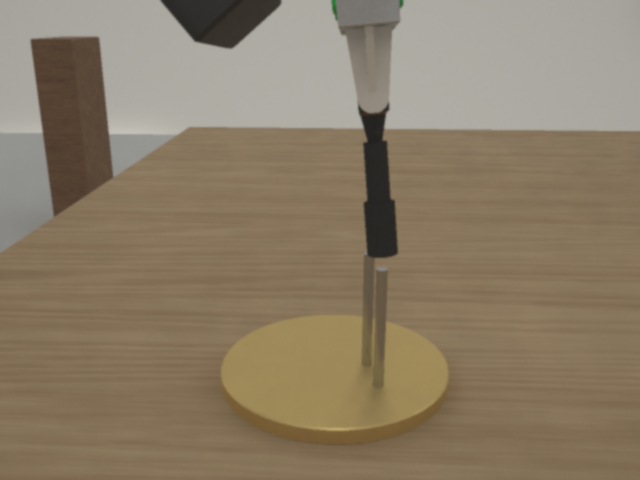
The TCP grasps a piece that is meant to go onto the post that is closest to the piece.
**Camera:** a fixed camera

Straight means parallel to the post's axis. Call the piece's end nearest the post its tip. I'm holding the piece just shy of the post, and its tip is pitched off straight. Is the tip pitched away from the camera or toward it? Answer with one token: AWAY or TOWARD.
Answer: TOWARD
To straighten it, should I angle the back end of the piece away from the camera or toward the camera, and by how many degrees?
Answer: Toward the camera, 4 degrees
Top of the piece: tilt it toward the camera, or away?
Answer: Toward
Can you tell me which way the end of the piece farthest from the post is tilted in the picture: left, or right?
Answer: Left
